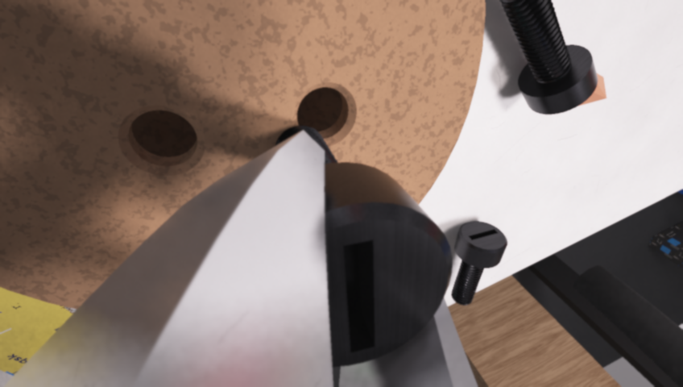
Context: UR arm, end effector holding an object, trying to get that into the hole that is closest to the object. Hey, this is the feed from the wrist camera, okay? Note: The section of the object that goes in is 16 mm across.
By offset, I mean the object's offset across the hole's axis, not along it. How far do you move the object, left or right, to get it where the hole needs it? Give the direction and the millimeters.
9 mm right
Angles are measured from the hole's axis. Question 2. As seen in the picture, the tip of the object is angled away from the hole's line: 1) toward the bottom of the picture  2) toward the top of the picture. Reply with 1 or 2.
1
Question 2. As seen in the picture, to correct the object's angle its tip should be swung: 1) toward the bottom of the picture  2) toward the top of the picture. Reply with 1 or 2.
2
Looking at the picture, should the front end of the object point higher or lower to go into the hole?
higher
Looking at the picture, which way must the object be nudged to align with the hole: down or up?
Up
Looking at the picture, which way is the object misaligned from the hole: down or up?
Down
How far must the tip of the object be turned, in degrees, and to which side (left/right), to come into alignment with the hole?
6 degrees, left
